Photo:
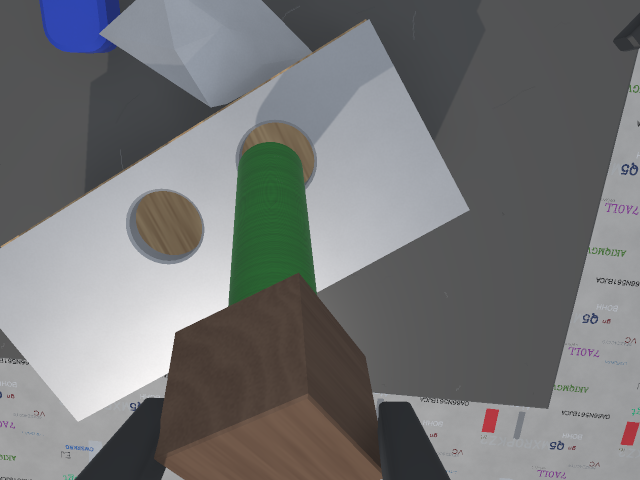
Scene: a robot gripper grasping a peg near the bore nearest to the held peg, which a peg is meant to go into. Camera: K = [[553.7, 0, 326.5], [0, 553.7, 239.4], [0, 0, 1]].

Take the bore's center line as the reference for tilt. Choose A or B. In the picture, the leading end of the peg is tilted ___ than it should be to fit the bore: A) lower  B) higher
B
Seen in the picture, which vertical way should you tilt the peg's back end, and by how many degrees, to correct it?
Up, 20°
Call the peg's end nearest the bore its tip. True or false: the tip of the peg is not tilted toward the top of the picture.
False
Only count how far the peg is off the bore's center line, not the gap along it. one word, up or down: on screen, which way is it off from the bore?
down
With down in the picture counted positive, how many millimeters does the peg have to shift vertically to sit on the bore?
-1 mm
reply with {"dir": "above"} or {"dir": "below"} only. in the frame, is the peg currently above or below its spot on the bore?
{"dir": "below"}
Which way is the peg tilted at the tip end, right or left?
Left
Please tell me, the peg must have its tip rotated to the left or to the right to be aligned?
To the right.
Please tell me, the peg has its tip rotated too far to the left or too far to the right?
Too far to the left.
